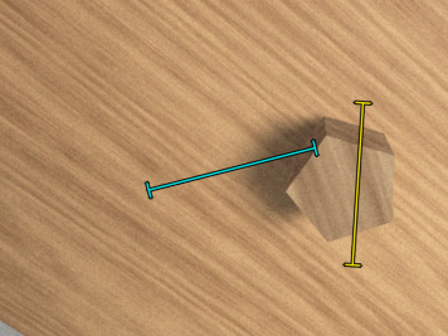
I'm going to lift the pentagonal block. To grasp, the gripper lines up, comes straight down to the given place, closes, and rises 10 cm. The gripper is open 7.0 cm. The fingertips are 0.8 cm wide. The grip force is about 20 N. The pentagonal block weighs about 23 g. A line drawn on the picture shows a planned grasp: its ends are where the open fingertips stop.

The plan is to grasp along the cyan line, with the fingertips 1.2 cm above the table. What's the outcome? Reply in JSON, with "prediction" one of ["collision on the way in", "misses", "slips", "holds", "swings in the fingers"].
{"prediction": "collision on the way in"}
